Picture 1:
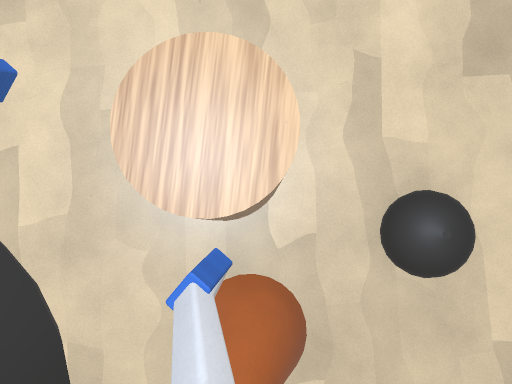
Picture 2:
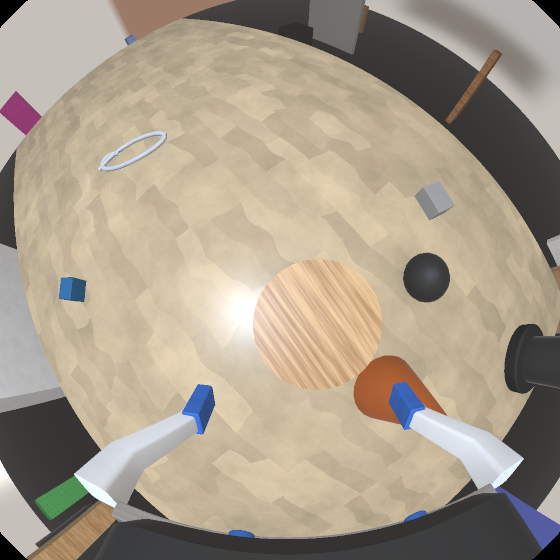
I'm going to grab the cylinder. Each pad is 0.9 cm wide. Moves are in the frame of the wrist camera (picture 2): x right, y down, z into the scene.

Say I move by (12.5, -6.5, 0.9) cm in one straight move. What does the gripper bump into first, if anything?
Nothing

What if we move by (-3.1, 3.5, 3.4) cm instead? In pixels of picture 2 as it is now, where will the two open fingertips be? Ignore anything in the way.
(187, 412) and (315, 420)

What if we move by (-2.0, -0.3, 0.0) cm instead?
(174, 386) and (352, 393)
